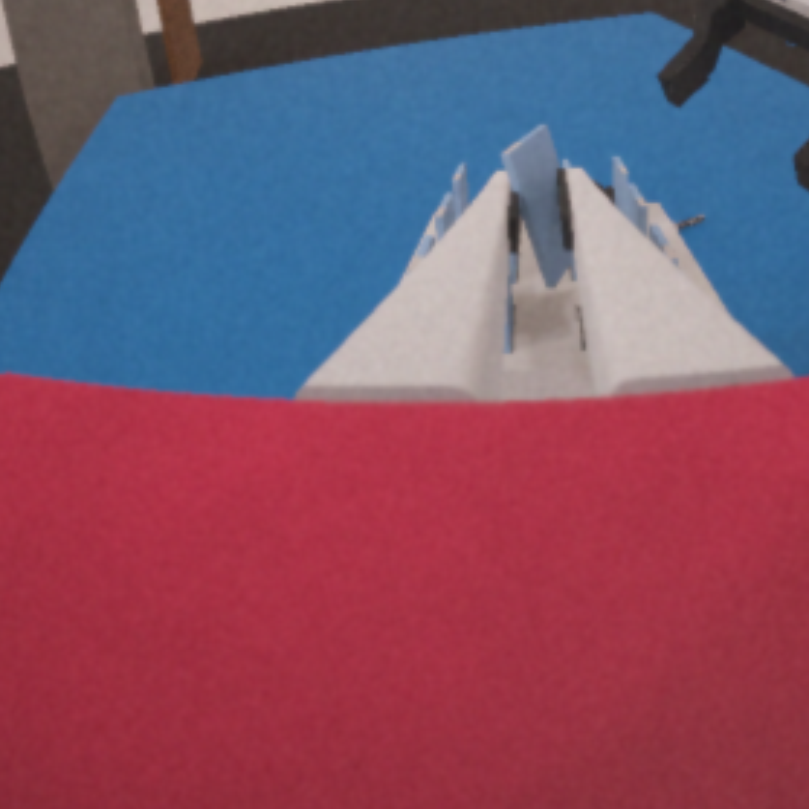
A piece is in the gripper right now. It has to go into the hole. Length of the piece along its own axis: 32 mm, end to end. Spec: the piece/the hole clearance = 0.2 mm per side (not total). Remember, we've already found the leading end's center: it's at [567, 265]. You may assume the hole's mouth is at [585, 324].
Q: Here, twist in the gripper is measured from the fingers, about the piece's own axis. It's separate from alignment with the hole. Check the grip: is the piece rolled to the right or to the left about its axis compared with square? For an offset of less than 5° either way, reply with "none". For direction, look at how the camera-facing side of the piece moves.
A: Left
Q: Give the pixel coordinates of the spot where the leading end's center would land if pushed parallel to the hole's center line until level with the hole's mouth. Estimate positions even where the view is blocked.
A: [568, 307]
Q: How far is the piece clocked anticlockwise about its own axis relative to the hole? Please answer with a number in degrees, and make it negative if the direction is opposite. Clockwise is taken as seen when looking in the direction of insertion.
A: -21.0
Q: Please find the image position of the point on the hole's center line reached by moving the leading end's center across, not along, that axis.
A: [583, 280]
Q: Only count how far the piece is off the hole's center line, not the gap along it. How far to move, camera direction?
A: 10 mm toward the camera.
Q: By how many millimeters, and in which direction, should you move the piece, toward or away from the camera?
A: 10 mm toward the camera
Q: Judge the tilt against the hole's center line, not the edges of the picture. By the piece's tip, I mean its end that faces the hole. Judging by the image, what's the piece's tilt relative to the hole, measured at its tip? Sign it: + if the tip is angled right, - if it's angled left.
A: 15.3°
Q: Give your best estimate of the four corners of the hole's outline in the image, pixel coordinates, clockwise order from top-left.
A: [576, 303], [586, 302], [594, 348], [583, 349]
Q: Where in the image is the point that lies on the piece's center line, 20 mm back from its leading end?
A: [541, 187]
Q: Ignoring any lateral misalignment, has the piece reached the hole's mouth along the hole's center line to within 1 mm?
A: No
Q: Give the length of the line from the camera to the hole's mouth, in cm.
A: 15.9 cm
